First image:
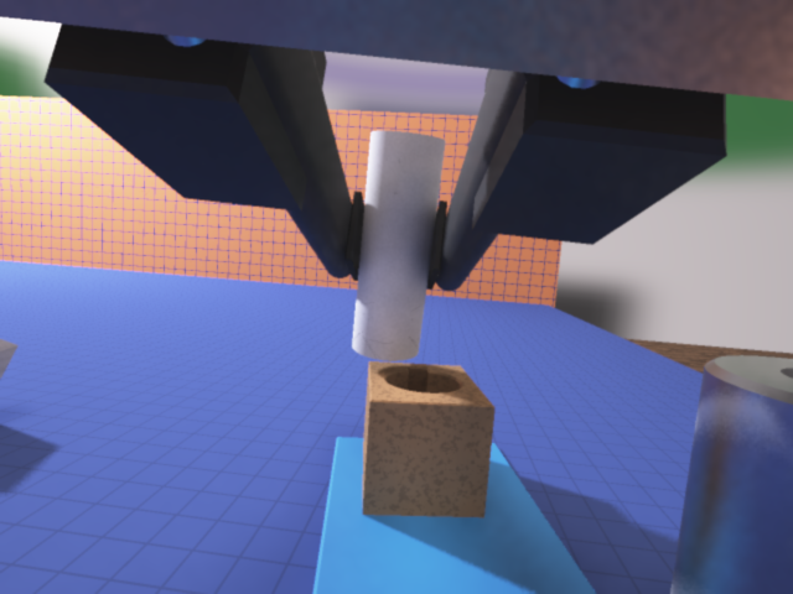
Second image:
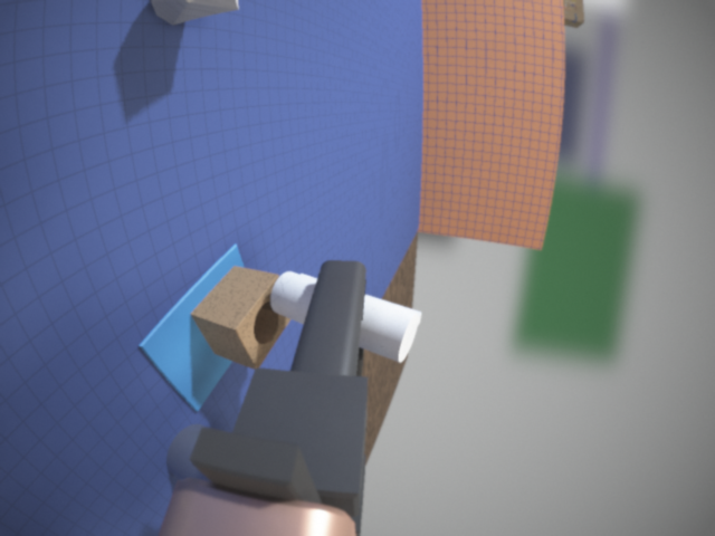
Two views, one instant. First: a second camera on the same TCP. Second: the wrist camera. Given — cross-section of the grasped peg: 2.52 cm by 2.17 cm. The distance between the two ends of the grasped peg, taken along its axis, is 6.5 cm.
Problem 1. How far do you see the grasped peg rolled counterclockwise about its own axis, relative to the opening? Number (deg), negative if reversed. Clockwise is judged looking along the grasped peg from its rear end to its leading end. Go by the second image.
-6.2

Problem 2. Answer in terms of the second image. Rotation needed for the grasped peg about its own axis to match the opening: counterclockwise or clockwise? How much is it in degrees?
counterclockwise, 6.2 deg

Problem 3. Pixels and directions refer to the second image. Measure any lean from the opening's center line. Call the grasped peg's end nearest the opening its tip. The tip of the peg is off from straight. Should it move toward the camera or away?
toward

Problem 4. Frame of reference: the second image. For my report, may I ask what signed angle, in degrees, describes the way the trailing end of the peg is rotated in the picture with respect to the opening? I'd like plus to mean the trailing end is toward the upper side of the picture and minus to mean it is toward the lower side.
-7.4°
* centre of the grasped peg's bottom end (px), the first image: (385, 347)
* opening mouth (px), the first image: (423, 380)
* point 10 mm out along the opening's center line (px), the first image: (425, 347)
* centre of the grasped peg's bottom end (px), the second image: (285, 292)
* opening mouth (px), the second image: (267, 323)
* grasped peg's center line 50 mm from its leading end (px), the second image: (376, 326)
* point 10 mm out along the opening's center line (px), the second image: (284, 327)
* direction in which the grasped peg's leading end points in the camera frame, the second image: [-0.88, -0.26, 0.40]
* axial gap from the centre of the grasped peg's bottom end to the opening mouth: 6.4 mm
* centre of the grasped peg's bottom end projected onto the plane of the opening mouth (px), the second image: (274, 290)
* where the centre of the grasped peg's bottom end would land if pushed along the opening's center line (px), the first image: (384, 366)

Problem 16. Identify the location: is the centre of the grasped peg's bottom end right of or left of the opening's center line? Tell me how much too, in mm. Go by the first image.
left, 12.5 mm

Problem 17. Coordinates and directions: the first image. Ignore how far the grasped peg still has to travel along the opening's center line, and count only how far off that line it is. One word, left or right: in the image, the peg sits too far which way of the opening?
left

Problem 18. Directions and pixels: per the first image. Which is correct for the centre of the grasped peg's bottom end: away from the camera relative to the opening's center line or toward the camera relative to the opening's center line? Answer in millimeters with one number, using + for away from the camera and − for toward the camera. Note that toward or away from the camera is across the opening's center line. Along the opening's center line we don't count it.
11.5

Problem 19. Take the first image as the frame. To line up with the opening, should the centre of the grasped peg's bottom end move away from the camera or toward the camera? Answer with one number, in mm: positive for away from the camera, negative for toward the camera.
-11.5
